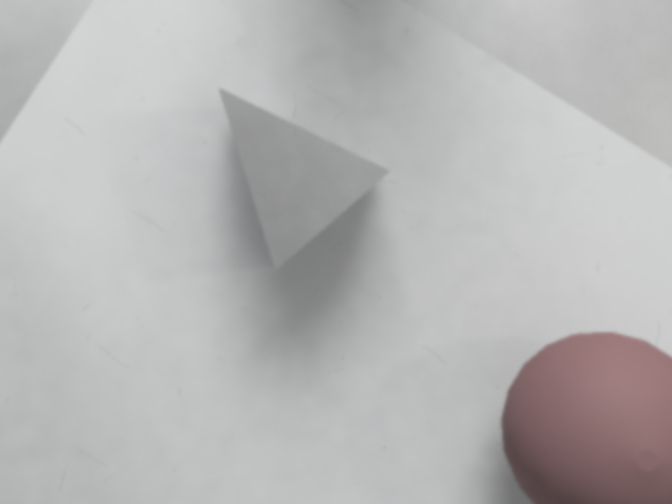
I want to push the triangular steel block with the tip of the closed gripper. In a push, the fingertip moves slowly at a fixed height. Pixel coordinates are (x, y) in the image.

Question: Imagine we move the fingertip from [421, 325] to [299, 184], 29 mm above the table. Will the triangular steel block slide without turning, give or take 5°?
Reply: Yes.
